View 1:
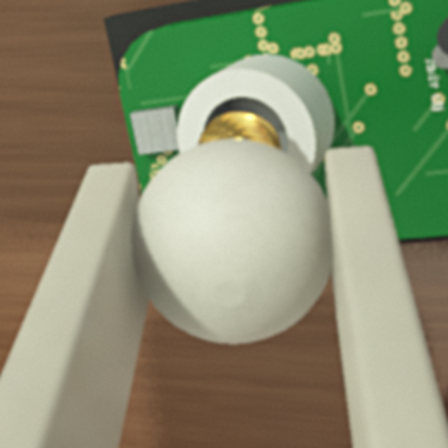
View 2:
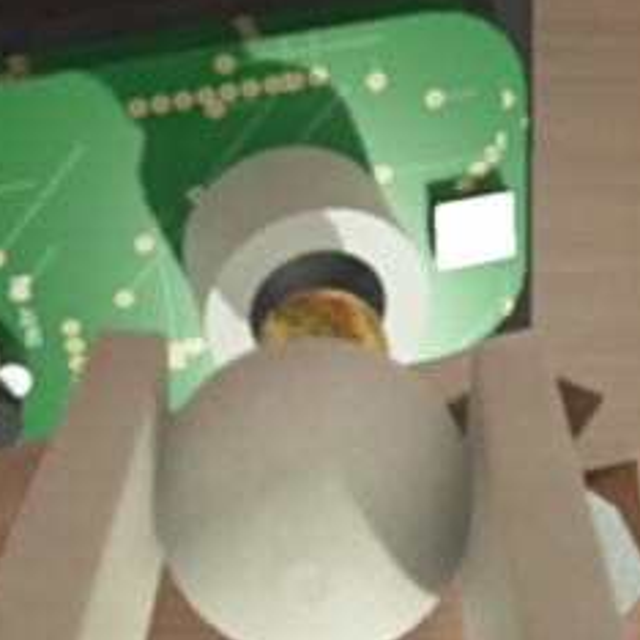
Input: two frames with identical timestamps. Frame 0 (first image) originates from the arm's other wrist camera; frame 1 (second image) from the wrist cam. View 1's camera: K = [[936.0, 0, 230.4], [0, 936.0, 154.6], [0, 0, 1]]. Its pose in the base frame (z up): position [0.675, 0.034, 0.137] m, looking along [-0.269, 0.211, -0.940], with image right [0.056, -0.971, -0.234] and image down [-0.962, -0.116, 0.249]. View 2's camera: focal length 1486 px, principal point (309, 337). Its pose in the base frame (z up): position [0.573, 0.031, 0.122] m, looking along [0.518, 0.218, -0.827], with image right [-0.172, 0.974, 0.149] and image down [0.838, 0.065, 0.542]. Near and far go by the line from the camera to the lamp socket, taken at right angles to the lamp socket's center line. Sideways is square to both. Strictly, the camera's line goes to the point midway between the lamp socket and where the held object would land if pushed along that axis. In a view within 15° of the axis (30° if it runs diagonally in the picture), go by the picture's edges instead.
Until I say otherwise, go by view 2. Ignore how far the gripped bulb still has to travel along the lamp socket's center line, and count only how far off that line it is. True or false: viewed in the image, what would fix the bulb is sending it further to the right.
True

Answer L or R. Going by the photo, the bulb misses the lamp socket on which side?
L

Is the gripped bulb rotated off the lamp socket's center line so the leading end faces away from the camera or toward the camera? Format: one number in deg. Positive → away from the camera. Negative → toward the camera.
14

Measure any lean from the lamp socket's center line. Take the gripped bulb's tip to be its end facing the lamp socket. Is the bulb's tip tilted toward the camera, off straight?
No.
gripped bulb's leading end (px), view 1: (239, 149)
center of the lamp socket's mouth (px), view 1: (244, 140)
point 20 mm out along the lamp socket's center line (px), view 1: (197, 179)
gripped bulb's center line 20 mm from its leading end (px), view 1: (234, 215)
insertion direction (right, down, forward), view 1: [0.31, -0.26, 0.92]
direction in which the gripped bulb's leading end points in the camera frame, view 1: [0.03, -0.40, 0.92]
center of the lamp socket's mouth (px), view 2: (318, 312)
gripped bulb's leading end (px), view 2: (322, 349)
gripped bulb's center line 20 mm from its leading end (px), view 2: (316, 457)
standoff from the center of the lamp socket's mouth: 0.006 m
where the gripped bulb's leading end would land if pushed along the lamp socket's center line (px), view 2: (307, 314)
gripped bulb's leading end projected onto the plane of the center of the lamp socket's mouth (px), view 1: (251, 139)

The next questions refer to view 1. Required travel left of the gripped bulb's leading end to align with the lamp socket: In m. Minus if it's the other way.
0.001

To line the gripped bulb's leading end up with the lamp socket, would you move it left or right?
left
